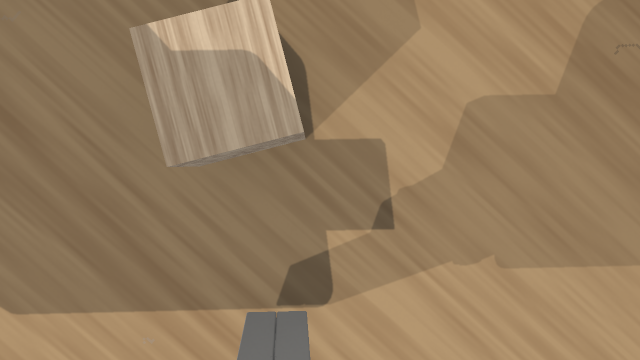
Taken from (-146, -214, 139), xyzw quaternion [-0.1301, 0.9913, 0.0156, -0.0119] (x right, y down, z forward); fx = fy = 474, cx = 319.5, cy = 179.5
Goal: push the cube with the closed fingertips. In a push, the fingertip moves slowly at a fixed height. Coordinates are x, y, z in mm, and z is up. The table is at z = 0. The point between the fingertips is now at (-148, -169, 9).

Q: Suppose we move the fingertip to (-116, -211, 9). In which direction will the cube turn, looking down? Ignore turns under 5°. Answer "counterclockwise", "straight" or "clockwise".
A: clockwise

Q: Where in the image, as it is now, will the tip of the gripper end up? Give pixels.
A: (201, 147)
